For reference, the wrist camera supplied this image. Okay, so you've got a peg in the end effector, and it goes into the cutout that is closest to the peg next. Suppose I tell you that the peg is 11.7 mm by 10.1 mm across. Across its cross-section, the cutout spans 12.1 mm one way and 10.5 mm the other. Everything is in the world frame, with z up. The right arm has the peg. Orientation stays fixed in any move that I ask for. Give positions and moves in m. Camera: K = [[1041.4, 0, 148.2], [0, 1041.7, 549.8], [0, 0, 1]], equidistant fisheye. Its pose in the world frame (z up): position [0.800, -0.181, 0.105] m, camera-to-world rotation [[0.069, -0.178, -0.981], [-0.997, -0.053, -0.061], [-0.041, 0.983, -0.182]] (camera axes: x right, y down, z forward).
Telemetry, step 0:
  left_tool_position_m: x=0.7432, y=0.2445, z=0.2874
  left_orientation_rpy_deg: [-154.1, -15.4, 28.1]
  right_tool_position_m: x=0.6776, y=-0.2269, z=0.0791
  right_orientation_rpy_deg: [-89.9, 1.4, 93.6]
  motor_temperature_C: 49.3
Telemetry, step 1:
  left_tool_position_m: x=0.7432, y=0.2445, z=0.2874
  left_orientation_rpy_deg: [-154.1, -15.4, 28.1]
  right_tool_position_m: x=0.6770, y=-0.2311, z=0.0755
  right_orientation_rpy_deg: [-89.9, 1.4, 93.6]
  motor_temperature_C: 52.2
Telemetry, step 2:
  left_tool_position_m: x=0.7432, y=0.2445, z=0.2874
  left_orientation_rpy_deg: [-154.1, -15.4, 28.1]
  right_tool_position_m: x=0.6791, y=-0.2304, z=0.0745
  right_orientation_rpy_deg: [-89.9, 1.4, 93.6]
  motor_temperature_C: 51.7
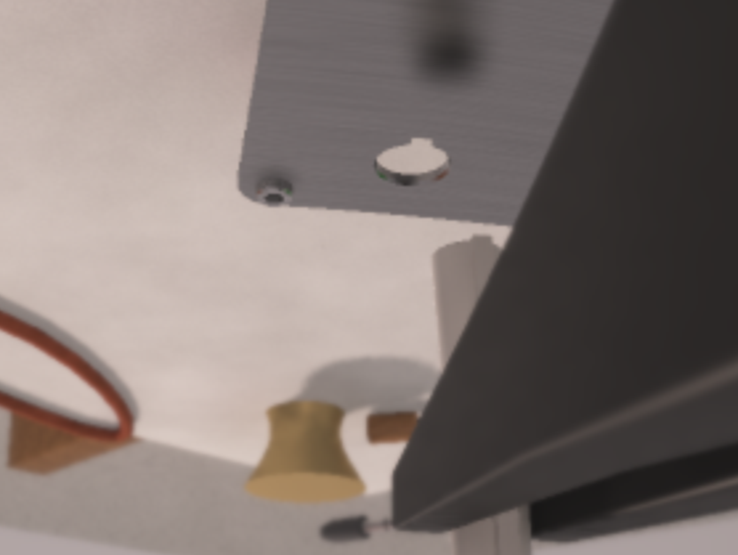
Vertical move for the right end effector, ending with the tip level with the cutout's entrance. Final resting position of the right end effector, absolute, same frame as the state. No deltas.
x=0.6791, y=-0.2304, z=0.0581
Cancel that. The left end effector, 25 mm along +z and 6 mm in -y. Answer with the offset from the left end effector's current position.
x=0.0000, y=-0.0060, z=0.0250
